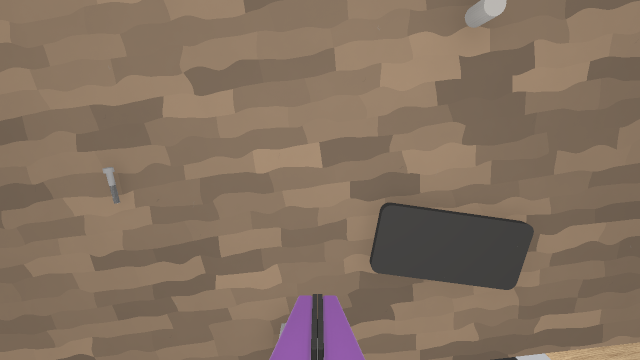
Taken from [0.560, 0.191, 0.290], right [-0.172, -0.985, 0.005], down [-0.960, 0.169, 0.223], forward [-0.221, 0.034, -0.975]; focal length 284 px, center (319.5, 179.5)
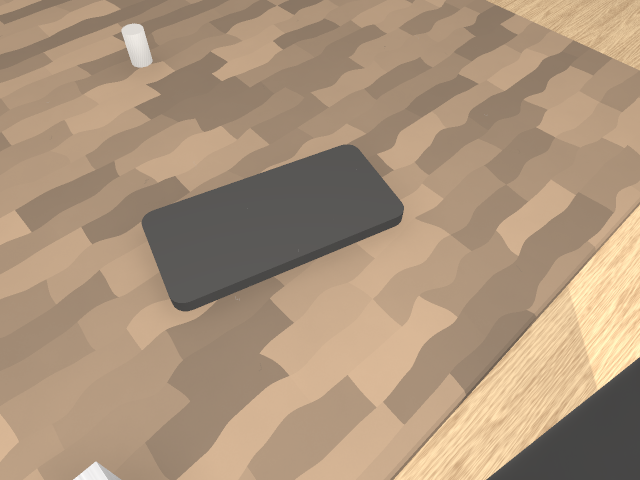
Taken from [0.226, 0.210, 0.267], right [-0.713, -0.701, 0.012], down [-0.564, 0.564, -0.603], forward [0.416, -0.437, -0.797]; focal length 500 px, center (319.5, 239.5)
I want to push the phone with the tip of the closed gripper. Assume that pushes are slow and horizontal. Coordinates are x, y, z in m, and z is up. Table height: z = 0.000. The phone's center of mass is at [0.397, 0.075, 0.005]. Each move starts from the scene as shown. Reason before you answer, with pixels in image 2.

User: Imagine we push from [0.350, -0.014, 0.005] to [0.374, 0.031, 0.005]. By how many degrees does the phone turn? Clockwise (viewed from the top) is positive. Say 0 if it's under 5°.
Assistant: Center of mass: [275, 218]
Path: [411, 186] to [344, 202]
Looking along the push, its line passes 0.001 m right of the center of mass.
That leaves almost no lever to turn it.
Answer: 0

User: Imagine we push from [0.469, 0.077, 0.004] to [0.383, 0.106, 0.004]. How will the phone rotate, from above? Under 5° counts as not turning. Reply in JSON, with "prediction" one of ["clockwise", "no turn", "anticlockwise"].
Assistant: Center of mass: [275, 218]
Path: [207, 167] to [254, 257]
Looking along the push, its line passes 0.025 m right of the center of mass.
Pushing on the right turns it counterclockwise.
Answer: {"prediction": "anticlockwise"}

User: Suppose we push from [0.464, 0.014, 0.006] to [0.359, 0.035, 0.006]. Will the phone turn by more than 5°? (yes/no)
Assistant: Center of mass: [275, 218]
Path: [275, 129] to [357, 216]
Looking along the push, its line passes 0.047 m left of the center of mass.
Pushing on the left turns it clockwise.
Answer: yes

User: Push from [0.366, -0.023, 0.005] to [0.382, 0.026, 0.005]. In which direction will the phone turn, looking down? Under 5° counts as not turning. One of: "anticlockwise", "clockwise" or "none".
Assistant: Center of mass: [275, 218]
Path: [401, 168] to [340, 191]
Looking along the push, its line passes 0.002 m right of the center of mass.
That leaves almost no lever to turn it.
Answer: none
